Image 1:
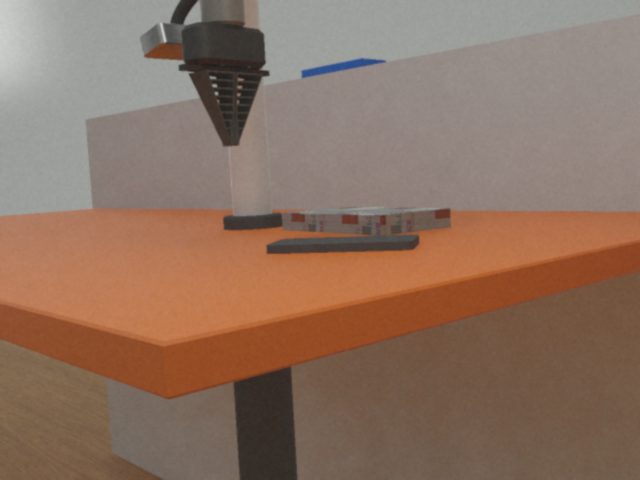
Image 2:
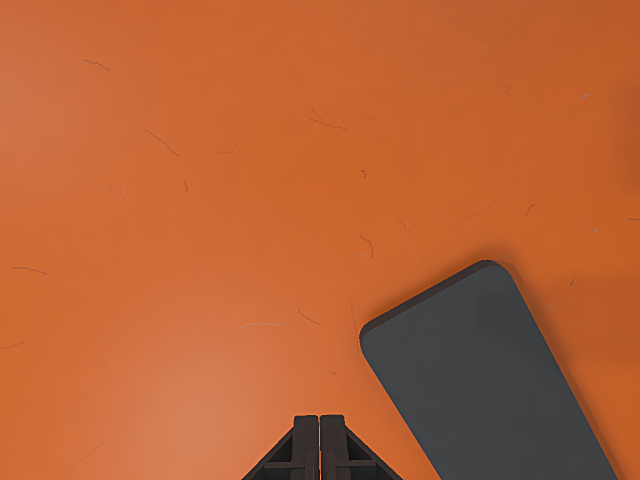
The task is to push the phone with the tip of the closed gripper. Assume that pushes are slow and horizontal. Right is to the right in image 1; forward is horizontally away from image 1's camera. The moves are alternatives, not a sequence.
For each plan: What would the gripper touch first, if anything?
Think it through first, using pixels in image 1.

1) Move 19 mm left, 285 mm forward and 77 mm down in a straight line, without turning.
Path of the gripper's tip: (231, 146) to (244, 209)
Height above the table: 110 mm to 33 mm
Nothing is in the way.
Answer: Nothing

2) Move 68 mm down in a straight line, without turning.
Path of the gripper's tip: (231, 146) to (235, 214)
Height above the table: 110 mm to 42 mm
Nothing is in the way.
Answer: Nothing
